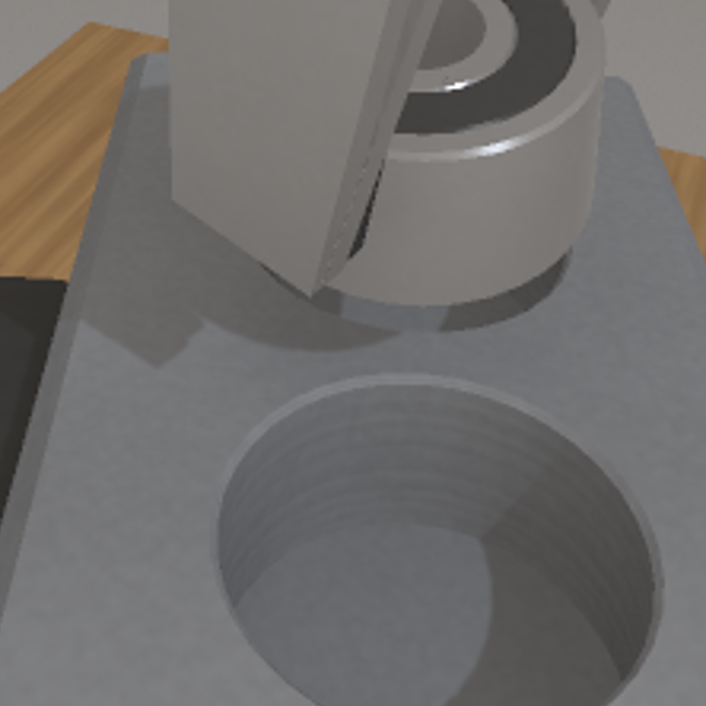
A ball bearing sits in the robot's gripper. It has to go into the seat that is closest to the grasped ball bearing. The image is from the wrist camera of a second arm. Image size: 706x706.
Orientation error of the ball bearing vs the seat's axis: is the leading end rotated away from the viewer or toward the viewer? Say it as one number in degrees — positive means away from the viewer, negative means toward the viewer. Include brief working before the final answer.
If it were straight, the ball bearing would be seen about 58° from end-on
It's seen about 47° from end-on
Its rear end leans 58 - 47 = 11° toward the viewer, so its leading end points away from the viewer
=> 11

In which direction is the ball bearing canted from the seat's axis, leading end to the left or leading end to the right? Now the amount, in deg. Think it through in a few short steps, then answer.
Leading end at x=411, y=162
10 mm back along its center line: x=413, y=30
If it were straight, that would be at x=422, y=14
The difference has a component of 7.2 px to the left
At about 17.15 px/mm, that's 7.2 / 17.15 = 0.4 mm
Its rear end leans asin(0.4 / 10) = 2° that way, so its leading end points to the right
=> right, 2°

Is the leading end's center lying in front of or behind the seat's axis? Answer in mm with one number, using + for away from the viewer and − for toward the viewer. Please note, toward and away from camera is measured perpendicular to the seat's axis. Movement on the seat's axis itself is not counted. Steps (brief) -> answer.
Leading end at x=411, y=162, seat at x=404, y=220
Gap along the axis ≈ 10.4 mm
Pushed straight in, it lands at x=401, y=307
Its miss has a component of 86.8 px toward the viewer
Scale that way ≈ 9.39 px/mm
Offset = 86.8 / 9.39 = 9.2 mm
=> -9.2
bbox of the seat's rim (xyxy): [247, 134, 566, 327]
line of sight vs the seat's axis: 56°
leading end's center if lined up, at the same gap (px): x=414, y=86
